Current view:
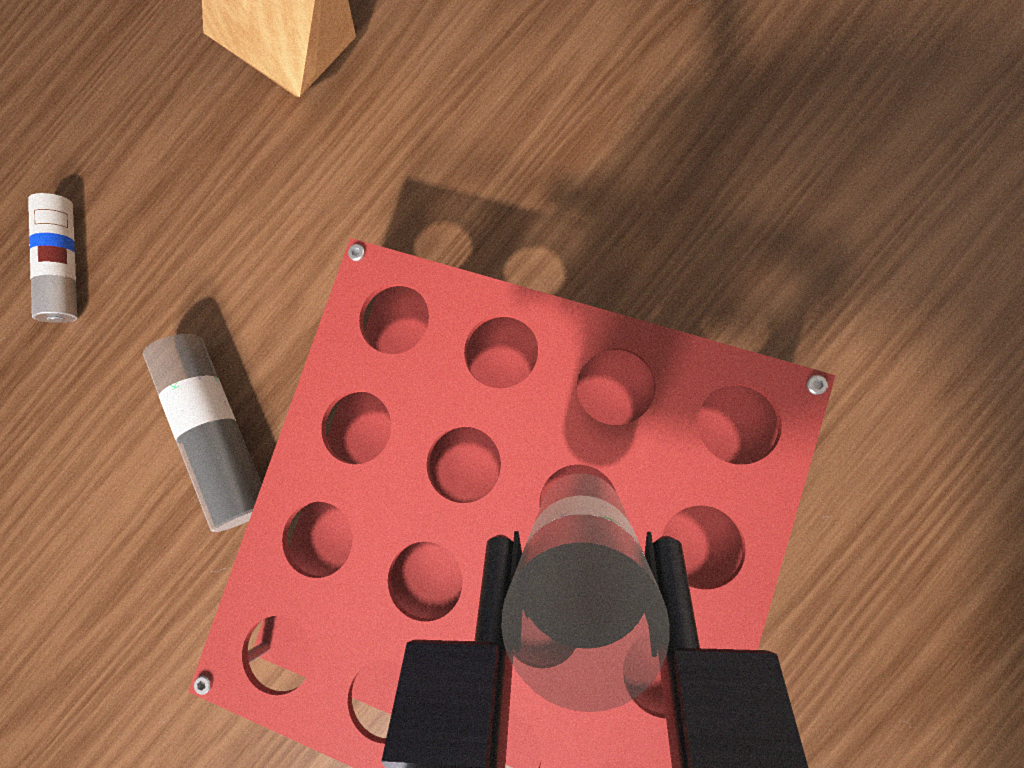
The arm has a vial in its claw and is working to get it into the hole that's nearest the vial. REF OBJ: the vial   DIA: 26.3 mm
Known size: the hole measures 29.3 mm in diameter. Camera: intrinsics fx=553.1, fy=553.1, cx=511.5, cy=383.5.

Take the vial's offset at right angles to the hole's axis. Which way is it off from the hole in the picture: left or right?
Right
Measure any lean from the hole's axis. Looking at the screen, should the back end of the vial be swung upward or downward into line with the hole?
upward
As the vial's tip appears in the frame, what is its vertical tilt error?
Tip tilted up
